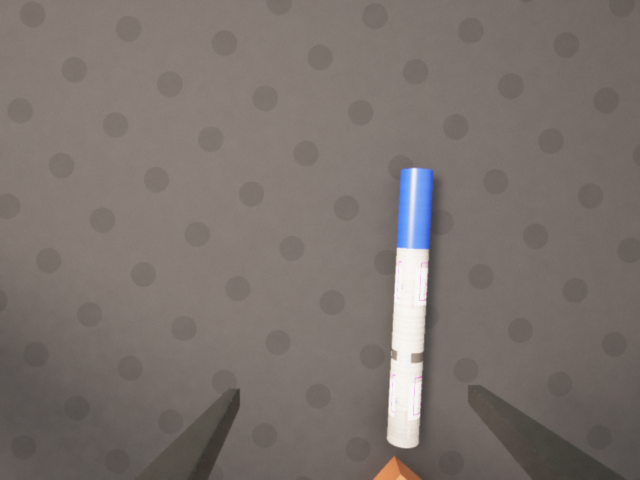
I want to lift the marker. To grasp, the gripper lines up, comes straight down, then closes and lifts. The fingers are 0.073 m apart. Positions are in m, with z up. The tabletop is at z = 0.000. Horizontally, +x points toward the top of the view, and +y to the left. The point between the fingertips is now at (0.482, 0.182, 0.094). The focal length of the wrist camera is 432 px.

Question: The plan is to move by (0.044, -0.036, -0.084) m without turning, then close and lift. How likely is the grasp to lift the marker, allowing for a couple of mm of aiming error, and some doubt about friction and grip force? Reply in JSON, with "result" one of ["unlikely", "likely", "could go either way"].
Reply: {"result": "could go either way"}
